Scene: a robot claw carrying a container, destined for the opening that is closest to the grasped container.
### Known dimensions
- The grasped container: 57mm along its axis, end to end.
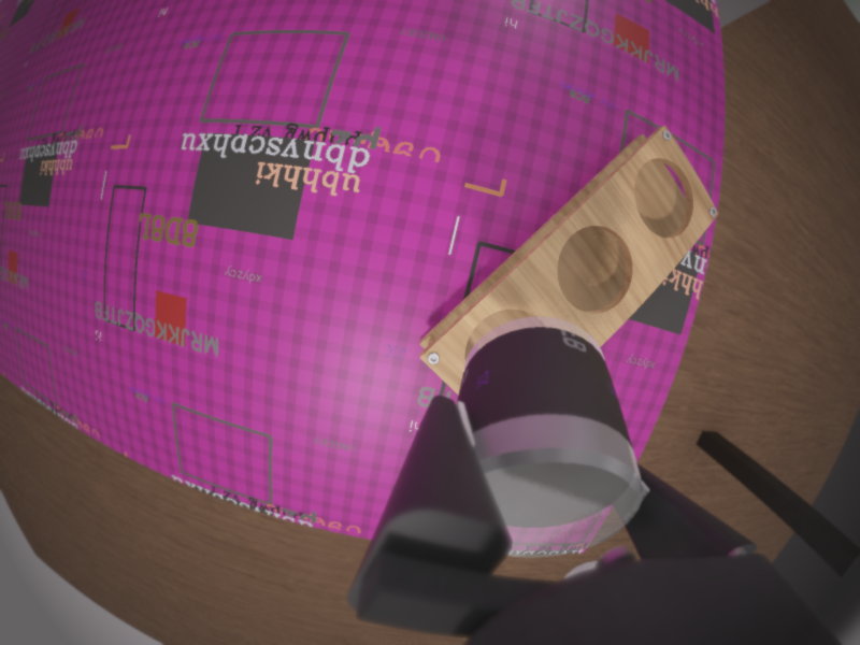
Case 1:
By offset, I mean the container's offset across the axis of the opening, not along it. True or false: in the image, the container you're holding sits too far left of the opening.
True
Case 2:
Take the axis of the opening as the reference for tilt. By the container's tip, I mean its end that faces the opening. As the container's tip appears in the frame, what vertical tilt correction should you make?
Tip tilted down
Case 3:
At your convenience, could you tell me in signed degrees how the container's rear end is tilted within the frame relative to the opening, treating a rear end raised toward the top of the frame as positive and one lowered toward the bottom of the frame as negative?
-16.6°
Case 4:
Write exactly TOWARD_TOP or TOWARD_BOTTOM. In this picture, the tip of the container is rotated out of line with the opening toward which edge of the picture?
TOWARD_TOP
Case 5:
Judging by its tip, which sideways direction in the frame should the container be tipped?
Left
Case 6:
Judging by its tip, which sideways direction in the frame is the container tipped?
Right
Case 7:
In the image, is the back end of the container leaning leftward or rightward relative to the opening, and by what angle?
Leftward, 13.1°
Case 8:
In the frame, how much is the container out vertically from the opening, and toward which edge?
16.6 mm, toward the top edge
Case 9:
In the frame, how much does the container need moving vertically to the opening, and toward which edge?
16.6 mm, toward the bottom edge
